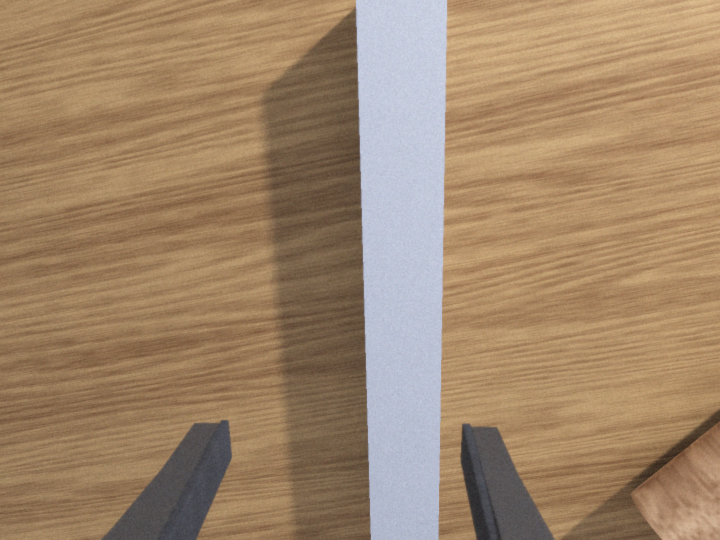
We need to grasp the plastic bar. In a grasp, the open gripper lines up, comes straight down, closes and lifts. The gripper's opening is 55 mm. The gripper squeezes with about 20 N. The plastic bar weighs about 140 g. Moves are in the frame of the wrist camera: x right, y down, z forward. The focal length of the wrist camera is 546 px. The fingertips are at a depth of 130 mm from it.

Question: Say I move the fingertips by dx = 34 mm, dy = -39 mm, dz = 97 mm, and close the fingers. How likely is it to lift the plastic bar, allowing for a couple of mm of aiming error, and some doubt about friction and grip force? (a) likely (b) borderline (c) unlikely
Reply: b

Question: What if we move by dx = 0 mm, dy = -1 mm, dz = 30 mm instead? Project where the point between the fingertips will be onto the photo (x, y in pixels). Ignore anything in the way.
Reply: (347, 403)

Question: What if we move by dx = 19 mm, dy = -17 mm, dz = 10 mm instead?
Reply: (419, 362)
